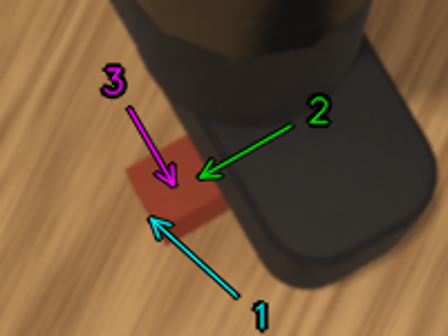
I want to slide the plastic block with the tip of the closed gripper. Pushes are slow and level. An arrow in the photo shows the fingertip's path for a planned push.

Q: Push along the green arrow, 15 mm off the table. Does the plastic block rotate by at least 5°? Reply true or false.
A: false
